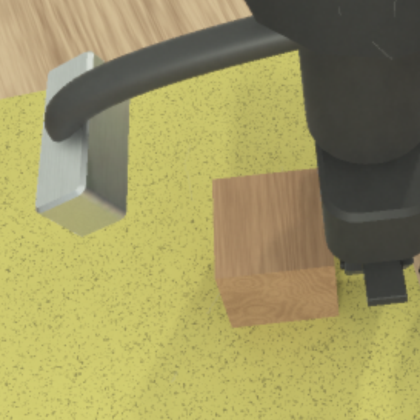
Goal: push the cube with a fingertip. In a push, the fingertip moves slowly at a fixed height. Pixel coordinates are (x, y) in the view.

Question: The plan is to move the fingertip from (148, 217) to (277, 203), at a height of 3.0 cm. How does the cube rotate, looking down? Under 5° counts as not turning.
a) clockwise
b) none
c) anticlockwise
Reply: a

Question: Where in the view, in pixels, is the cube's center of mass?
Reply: (276, 249)

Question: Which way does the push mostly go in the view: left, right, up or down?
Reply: right
